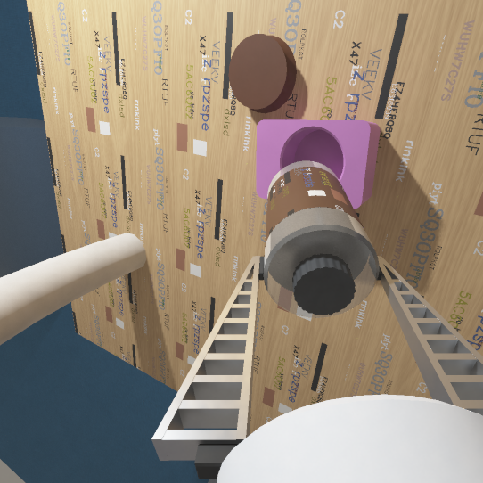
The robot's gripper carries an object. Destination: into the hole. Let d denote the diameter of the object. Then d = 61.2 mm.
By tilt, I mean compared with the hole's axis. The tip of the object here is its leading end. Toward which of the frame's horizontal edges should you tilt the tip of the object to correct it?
Toward the bottom edge
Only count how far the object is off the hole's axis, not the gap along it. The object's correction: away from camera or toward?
Away from the camera.
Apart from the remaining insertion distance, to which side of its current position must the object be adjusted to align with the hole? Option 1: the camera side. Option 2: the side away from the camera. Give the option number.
2
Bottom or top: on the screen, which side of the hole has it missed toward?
bottom
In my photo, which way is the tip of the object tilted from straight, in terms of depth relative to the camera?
Away from the camera
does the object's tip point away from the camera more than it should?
yes
